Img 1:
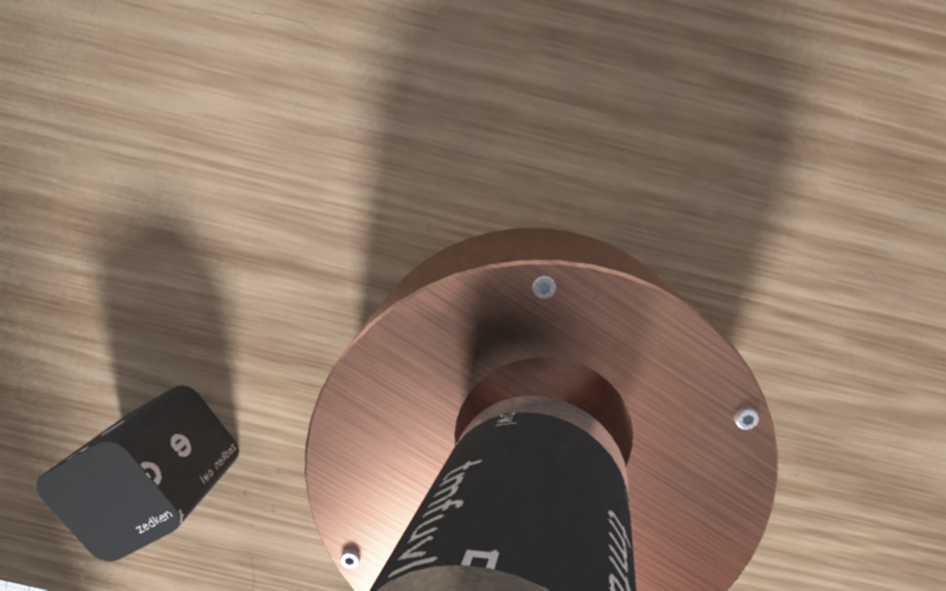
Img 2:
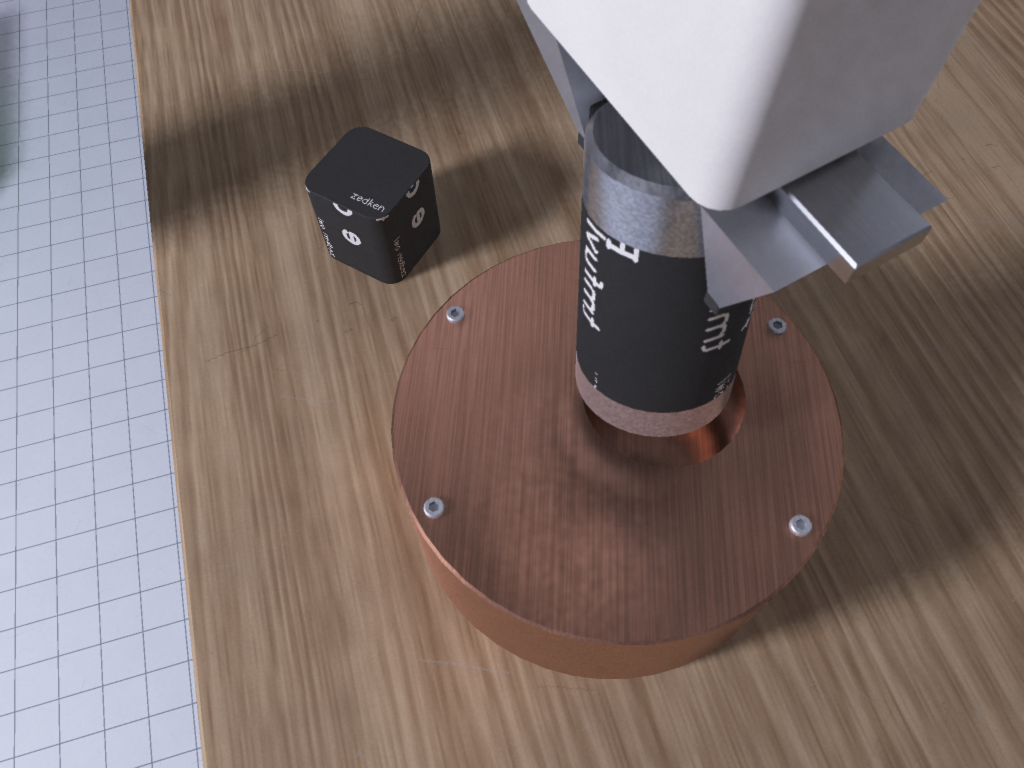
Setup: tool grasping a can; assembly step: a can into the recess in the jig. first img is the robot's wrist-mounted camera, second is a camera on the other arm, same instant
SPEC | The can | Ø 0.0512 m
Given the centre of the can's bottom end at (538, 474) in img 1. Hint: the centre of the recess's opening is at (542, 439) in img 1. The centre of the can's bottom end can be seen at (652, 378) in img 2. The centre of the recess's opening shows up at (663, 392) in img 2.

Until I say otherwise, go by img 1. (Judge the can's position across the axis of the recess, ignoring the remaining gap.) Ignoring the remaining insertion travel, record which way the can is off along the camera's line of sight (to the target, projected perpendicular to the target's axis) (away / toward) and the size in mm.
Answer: Away, 4.8 mm

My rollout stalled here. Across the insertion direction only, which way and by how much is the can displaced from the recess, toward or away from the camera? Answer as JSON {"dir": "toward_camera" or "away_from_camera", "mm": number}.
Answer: {"dir": "away_from_camera", "mm": 4.8}

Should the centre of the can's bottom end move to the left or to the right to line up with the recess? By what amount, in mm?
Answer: Right, 2.6 mm

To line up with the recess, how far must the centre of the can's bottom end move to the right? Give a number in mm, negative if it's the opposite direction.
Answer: 2.6

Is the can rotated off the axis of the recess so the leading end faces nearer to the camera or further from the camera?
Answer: Further
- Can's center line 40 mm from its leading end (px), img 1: (516, 564)
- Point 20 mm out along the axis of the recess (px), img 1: (547, 478)
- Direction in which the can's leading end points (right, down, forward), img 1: [0.22, -0.19, 0.96]
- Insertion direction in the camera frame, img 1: [0.05, -0.28, 0.96]
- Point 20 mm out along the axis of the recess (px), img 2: (672, 363)
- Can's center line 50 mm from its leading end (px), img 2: (669, 264)
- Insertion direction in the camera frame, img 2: [0.02, 0.48, 0.88]
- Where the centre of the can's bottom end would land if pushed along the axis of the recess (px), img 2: (647, 394)
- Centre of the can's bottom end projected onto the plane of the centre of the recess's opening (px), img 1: (536, 453)
